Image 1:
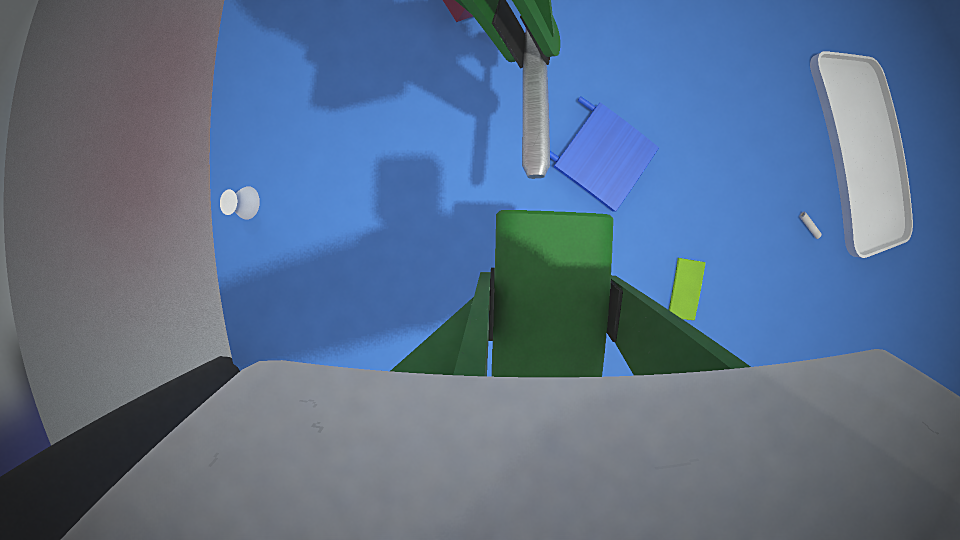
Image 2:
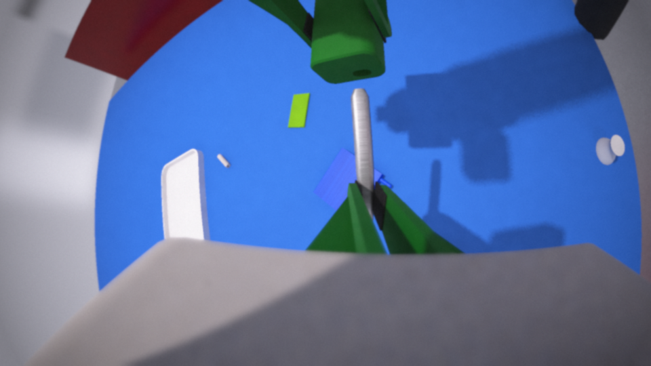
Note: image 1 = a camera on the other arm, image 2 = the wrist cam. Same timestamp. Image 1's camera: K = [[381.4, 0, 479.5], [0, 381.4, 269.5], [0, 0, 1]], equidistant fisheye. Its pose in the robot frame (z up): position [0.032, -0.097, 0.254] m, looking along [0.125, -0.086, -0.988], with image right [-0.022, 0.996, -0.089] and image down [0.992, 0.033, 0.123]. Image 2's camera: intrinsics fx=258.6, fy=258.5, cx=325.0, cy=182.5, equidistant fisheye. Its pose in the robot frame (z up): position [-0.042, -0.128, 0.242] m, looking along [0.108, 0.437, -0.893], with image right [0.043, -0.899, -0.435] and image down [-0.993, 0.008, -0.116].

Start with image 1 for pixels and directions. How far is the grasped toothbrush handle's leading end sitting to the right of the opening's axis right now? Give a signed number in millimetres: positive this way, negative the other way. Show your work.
Leading end at (536, 176), opening at (533, 213)
Gap along the axis ≈ 11.7 mm
Pushed straight in, it lands at (535, 213)
Its miss has a component of 1.5 px to the right
Scale that way ≈ 3.1 px/mm
Offset = 1.5 / 3.1 = 0.5 mm
So: 0.5
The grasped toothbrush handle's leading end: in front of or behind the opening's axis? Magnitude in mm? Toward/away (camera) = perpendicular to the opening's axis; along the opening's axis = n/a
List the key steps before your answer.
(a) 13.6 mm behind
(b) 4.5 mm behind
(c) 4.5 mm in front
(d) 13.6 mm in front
Image 1: leading end at (536, 176), opening at (533, 213)
Image 2: leading end at (359, 89), opening at (362, 73)
Let g be the gap along the axis, d the offset away from image 1's camera, and s the offset to the right in image 1
s ≈ 0.5 mm
In image 1 it looks 11.9 mm out along the axis: 1.0 g - 0.05 d = 11.9
In image 2 it looks 8.1 mm out along the axis: 0.87 g + 0.47 d + 0.13 s = 8.1
Solving: g = 11.7 mm, d = -4.5 mm
So: c
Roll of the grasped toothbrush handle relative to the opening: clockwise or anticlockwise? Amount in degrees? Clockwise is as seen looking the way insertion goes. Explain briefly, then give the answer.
Across its leading end, its midline runs from (527, 177) to (544, 175)
Matched to the opening, that would run from (527, 176) to (544, 177)
So it's rolled about 19° clockwise
So: 19° clockwise
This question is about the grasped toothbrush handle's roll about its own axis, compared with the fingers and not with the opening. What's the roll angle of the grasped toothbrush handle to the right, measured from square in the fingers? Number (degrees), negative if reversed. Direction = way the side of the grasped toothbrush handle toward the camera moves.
8
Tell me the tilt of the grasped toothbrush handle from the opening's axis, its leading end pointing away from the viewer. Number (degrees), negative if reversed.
-14
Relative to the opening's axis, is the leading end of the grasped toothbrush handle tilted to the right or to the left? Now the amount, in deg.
1° right
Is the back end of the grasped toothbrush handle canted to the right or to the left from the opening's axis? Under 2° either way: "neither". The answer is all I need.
neither
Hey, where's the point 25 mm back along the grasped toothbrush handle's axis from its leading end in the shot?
(535, 110)
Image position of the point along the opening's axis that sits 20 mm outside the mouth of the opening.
(534, 154)
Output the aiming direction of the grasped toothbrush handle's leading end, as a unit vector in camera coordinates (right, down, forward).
[-0.05, 0.99, -0.15]
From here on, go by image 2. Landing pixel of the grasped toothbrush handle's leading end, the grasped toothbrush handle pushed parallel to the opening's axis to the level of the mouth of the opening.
(358, 69)
